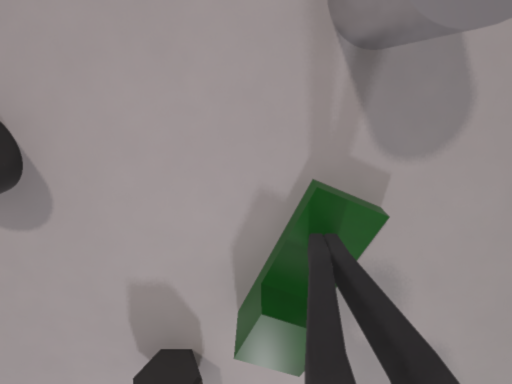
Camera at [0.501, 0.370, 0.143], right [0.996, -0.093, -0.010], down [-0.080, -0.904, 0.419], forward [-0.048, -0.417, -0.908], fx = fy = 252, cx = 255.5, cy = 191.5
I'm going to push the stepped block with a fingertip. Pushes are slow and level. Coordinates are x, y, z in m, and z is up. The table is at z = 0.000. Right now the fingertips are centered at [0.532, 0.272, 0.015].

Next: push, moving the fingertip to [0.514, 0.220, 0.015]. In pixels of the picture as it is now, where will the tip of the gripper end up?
[295, 306]

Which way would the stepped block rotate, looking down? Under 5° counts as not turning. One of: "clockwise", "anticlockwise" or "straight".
straight

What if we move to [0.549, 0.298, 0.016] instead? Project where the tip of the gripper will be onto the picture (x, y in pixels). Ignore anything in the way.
[354, 206]
